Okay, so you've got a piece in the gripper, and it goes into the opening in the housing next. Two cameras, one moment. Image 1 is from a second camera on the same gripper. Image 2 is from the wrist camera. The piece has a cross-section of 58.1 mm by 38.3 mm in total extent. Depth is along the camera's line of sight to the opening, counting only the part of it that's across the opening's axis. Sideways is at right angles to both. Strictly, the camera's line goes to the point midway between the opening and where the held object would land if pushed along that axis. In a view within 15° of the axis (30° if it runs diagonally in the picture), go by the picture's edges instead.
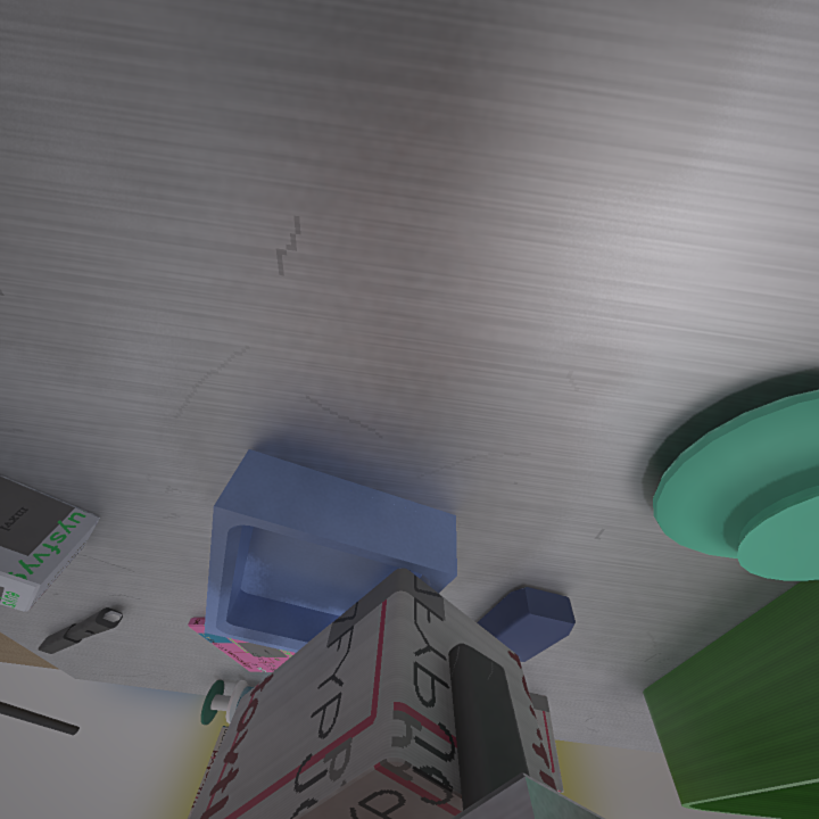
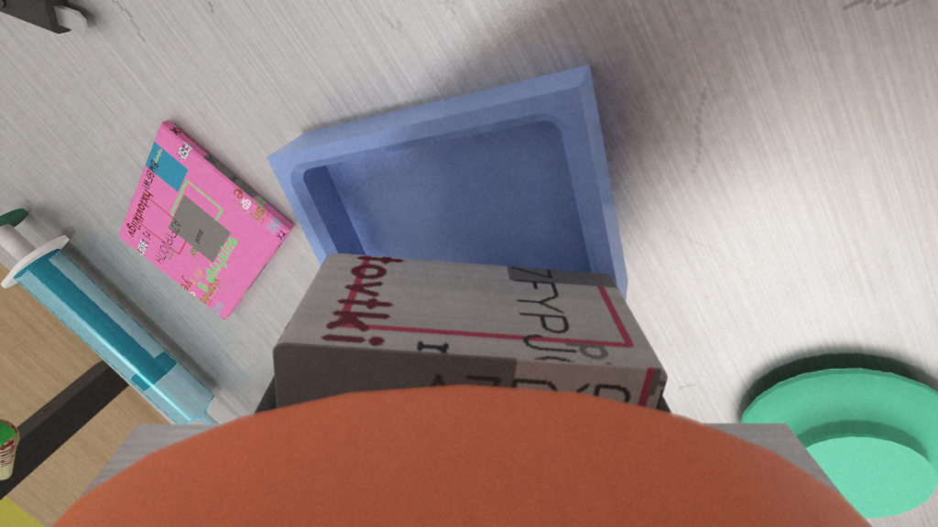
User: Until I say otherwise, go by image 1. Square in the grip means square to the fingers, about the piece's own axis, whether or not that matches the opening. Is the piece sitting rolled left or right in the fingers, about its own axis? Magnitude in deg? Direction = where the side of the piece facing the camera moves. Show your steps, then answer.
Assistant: Across its leading end, its midline runs from [312, 638] to [432, 718]
Square in the fingers, that would run from [308, 642] to [436, 714]
So it's rolled about 5° right
Final answer: Right, 5 degrees
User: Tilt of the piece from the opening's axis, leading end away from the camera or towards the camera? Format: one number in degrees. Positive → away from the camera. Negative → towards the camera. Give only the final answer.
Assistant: +20
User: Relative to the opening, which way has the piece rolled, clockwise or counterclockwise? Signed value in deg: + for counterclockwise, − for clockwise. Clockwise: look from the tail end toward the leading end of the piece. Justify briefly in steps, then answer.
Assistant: Across its leading end, its midline runs from [312, 638] to [432, 718]
Matched to the opening, that would run from [297, 657] to [448, 702]
So it's rolled about 21° clockwise
Final answer: -21
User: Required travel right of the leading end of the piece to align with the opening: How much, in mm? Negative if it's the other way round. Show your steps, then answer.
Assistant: Leading end at [375, 680], opening at [308, 609]
Gap along the axis ≈ 12.8 mm
Pushed straight in, it lands at [383, 622]
Its miss has a component of 76.2 px right
Scale that way ≈ 3.83 px/mm
Offset = 76.2 / 3.83 = 19.9 mm
Final answer: -19.9
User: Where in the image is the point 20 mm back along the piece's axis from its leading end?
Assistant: [364, 792]
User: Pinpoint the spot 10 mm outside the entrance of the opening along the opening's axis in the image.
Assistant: [295, 653]
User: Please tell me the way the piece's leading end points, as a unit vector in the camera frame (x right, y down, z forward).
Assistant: [0.00, -0.33, 0.94]
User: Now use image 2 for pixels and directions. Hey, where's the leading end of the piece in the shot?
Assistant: [463, 343]
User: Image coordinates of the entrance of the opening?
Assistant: [441, 237]
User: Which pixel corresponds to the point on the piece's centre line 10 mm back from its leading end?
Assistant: [463, 371]
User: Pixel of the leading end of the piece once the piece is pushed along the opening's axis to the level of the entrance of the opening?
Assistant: [480, 307]
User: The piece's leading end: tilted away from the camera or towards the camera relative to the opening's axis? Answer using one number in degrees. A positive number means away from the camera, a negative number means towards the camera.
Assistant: +16
